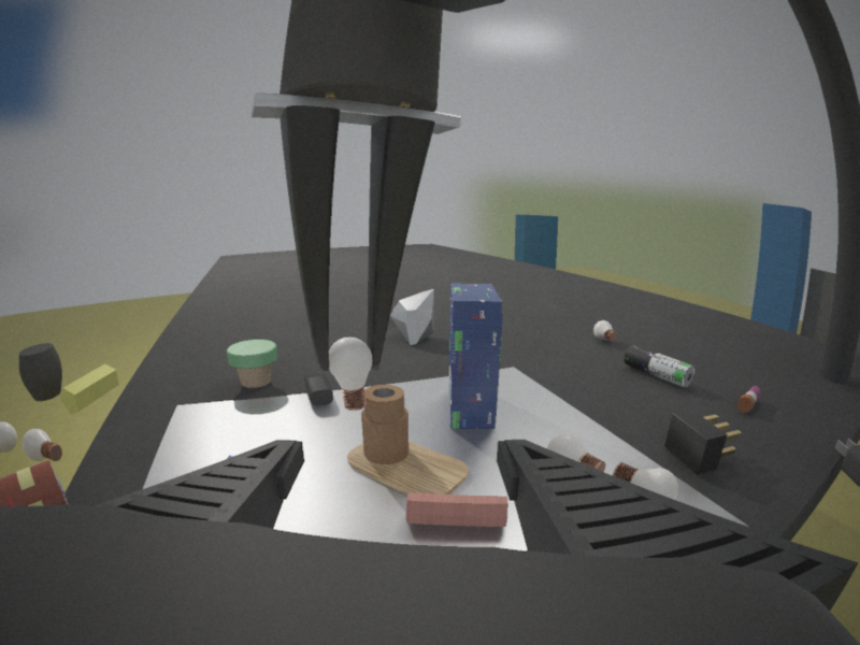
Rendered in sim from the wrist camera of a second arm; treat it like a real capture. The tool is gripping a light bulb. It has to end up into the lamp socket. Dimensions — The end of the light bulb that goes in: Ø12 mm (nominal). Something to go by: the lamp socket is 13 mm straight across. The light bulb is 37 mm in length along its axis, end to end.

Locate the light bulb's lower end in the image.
[355, 405]

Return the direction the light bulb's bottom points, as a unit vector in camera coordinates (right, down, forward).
[0.05, 0.96, 0.28]

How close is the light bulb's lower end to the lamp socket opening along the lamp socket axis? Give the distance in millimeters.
1.6 mm

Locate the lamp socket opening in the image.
[383, 392]

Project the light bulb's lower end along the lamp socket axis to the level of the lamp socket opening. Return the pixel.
[355, 408]

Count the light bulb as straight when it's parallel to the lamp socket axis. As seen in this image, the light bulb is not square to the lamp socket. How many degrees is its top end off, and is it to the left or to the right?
3 degrees, to the left

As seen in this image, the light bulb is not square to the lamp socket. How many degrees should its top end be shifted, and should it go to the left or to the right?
3 degrees, to the right

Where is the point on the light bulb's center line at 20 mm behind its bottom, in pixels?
[351, 370]

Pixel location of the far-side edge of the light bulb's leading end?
[355, 401]

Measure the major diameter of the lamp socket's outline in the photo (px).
23

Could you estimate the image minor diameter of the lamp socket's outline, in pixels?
9

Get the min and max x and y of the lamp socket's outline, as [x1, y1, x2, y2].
[372, 388, 395, 397]

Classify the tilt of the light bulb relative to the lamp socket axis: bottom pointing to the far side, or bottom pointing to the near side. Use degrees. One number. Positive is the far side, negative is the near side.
1

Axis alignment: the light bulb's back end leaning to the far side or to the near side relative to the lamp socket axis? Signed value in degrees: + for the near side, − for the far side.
1

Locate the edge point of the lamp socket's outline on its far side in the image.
[383, 388]

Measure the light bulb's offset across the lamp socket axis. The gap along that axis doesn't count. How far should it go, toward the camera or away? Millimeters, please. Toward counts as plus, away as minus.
-18.7 mm

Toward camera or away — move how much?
18.7 mm away from the camera.

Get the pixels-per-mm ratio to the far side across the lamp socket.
0.7

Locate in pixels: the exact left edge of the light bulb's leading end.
[344, 406]
